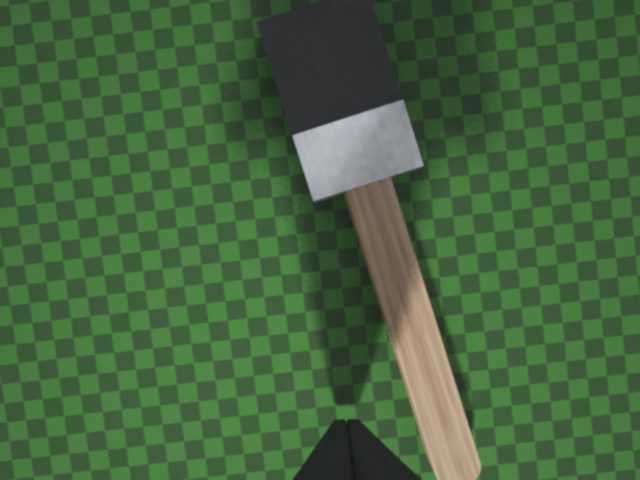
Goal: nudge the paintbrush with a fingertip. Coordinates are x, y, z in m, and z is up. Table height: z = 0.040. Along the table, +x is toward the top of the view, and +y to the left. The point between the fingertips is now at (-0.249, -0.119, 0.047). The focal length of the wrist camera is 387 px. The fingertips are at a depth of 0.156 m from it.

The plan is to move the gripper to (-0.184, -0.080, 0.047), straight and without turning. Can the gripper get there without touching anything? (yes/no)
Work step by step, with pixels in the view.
Path of the gripper's tip: (346, 427) to (249, 265)
Height above the table: 0.007 m to 0.007 m
Nothing is in the way.
Answer: yes
